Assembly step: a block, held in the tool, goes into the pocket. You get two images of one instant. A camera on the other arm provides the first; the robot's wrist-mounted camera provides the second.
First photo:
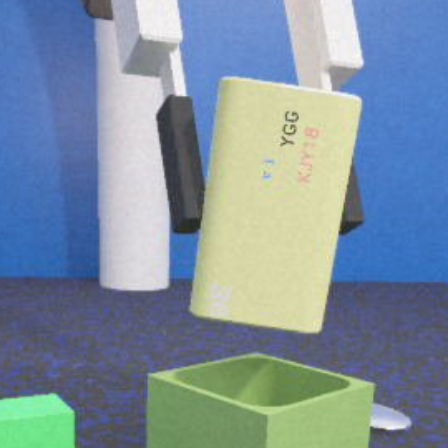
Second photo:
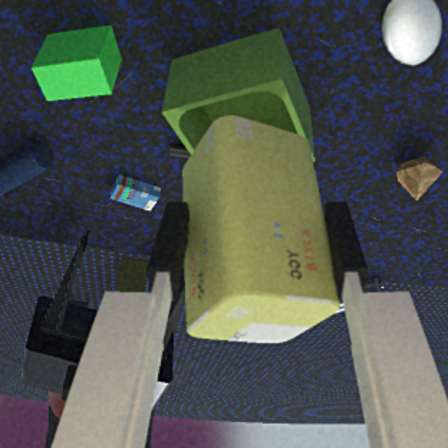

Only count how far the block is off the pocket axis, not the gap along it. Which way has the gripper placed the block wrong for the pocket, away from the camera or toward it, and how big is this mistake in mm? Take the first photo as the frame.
Away from the camera, 9 mm.

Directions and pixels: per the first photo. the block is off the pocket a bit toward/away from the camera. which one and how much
away, 9 mm

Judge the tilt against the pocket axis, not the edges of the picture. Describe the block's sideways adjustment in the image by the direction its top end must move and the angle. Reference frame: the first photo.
Left, 6°

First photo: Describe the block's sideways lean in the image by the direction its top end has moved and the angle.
Right, 6°

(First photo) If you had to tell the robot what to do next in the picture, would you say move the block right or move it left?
I'd say move it right.
